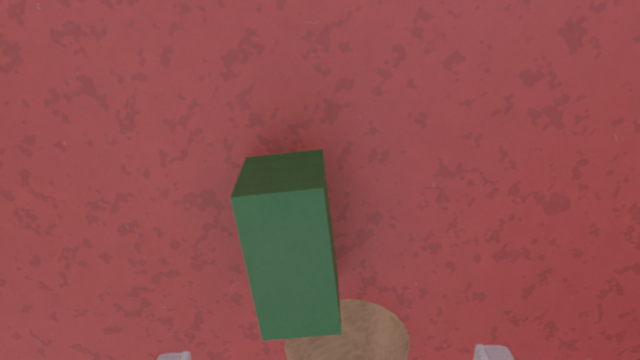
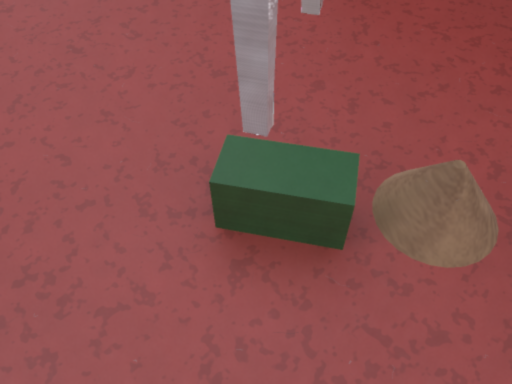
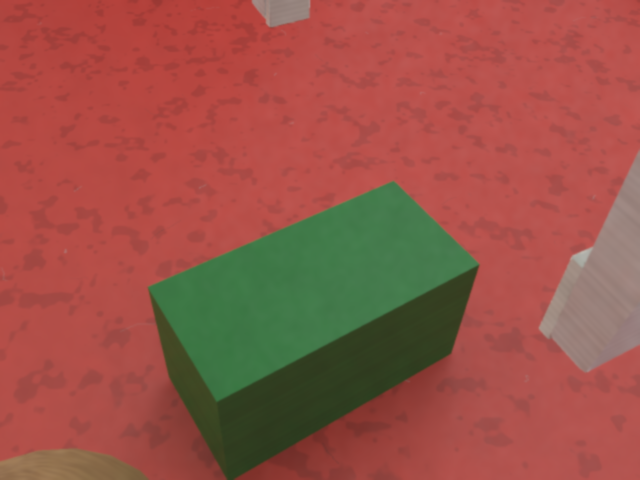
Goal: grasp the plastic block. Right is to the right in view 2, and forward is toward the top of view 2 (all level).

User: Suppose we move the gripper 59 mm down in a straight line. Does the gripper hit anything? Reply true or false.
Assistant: false
